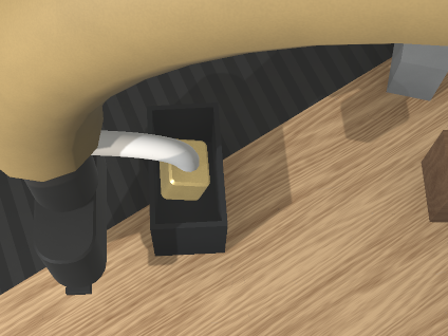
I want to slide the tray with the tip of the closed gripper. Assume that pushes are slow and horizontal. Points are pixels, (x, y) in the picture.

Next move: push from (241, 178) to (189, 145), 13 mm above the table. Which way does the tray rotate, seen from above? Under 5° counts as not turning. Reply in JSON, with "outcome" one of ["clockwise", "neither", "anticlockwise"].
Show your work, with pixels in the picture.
In the picture, it goes mostly left.
The center of mass is at (186, 182). Projected to the push's height, it's at (186, 189).
The push's line passes above the center of mass.
Pushing left, above the center of mass, turns it counterclockwise.
Answer: {"outcome": "anticlockwise"}
